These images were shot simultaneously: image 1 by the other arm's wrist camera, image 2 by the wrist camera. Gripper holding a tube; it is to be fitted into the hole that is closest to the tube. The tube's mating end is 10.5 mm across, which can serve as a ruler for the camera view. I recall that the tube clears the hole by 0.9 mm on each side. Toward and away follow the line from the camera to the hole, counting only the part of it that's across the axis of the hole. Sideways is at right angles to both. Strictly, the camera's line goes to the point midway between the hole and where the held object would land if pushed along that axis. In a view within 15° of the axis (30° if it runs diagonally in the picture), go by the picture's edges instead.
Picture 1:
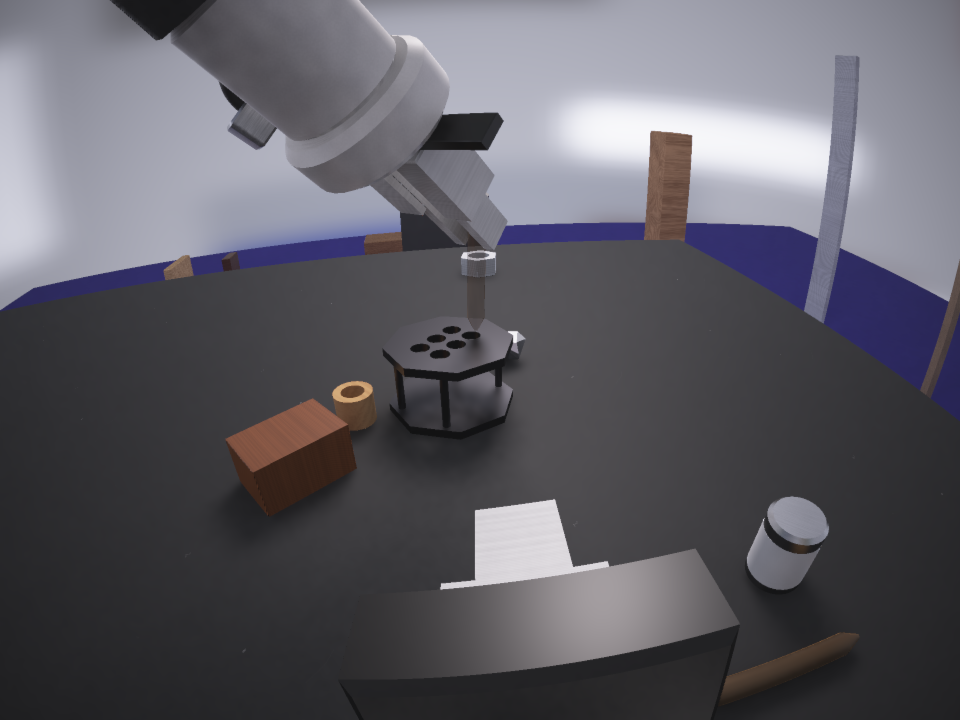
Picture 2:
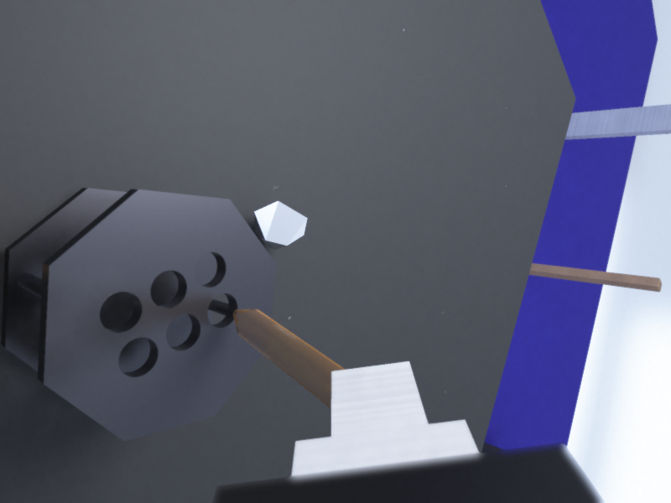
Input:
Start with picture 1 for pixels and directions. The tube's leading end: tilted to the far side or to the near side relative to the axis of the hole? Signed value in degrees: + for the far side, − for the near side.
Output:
11
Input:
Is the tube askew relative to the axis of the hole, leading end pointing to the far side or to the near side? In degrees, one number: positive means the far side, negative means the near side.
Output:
11
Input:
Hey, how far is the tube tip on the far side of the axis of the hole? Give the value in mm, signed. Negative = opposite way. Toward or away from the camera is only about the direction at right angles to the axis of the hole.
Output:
1.2
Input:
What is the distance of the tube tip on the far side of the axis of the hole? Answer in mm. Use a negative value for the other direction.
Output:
1.2
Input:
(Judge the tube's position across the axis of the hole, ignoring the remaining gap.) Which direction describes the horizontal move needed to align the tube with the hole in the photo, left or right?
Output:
Left
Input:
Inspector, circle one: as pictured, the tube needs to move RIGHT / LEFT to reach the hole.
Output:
Left
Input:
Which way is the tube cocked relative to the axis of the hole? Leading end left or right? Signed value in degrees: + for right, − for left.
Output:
-2
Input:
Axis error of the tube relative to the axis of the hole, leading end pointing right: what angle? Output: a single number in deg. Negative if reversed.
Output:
-2
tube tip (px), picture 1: (475, 329)
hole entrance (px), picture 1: (471, 335)
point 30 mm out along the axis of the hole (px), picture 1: (469, 290)
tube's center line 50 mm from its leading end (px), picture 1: (476, 259)
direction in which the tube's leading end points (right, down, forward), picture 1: [-0.01, 0.78, 0.63]
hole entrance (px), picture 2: (223, 310)
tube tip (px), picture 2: (236, 313)
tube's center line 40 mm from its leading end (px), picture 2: (305, 364)
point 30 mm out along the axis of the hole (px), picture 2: (278, 328)
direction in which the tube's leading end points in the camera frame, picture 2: [-0.66, -0.27, 0.70]
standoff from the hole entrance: 3.4 mm
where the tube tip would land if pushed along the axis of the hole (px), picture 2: (230, 311)
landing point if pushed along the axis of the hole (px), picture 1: (476, 334)
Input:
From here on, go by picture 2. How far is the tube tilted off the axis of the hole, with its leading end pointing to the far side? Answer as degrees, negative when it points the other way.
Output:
0
